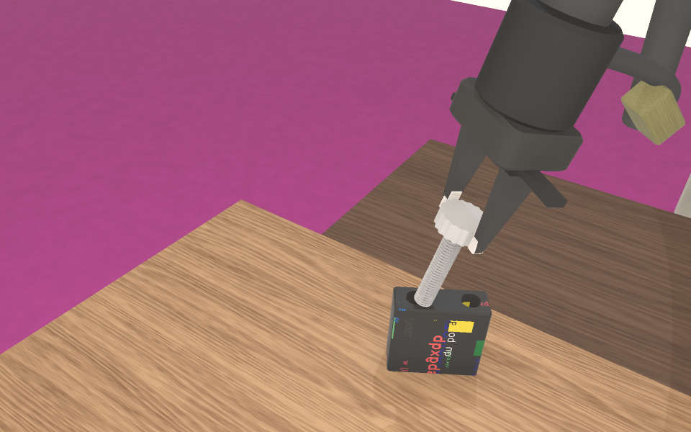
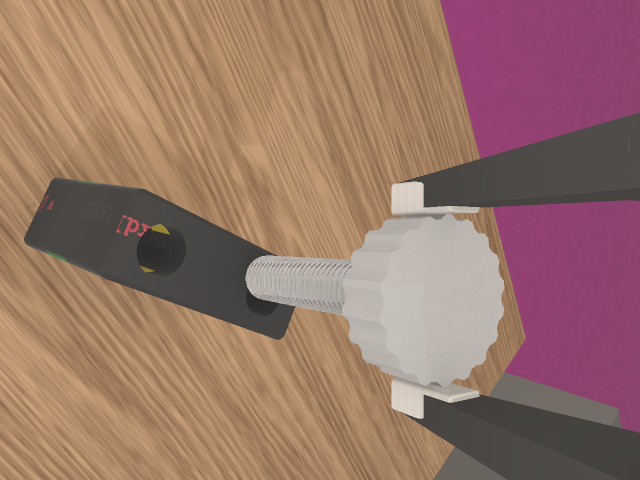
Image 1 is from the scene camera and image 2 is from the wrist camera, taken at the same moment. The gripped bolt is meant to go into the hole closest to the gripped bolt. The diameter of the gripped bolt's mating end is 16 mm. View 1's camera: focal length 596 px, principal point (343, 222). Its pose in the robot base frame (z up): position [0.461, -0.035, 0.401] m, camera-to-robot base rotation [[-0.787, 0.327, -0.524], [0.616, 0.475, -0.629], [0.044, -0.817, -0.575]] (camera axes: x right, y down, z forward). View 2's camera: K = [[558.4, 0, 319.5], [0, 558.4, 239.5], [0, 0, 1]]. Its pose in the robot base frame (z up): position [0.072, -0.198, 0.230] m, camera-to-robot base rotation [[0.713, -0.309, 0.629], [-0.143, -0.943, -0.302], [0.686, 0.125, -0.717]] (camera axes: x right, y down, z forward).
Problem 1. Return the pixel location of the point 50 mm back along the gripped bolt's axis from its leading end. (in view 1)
(445, 255)

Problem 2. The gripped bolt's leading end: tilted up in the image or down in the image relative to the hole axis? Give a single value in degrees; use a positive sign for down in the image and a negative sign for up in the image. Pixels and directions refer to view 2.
4

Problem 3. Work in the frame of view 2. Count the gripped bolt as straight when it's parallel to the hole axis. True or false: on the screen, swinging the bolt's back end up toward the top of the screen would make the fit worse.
True

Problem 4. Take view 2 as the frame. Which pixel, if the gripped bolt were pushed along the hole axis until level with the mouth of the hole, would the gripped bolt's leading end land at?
(260, 276)

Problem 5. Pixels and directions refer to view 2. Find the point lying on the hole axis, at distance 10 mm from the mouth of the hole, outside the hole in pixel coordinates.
(282, 299)

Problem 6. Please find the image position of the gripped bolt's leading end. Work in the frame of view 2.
(264, 277)

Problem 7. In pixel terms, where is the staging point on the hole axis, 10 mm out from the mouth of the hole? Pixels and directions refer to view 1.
(417, 288)

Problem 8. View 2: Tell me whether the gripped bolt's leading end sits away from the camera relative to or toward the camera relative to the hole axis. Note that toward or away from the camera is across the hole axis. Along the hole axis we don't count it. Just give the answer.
toward

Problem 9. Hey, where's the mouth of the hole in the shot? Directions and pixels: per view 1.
(415, 297)

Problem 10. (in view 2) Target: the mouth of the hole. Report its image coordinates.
(264, 294)

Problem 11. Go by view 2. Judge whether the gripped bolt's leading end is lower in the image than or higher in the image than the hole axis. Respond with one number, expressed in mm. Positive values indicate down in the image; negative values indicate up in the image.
-5.7

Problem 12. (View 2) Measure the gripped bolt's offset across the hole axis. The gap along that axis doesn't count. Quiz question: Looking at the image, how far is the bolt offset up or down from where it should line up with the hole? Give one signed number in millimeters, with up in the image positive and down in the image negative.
+5.7 mm

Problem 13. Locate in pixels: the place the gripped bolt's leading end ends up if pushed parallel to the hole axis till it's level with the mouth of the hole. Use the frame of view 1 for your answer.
(422, 302)

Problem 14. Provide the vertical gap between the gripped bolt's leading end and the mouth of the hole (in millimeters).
2.4 mm

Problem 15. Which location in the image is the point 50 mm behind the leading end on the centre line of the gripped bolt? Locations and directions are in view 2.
(345, 287)

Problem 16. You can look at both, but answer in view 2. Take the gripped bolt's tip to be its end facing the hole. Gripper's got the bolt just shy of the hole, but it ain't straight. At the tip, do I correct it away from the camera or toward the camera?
Toward

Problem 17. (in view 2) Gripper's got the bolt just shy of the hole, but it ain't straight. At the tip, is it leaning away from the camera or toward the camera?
Away

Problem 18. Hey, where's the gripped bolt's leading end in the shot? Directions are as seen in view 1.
(422, 300)
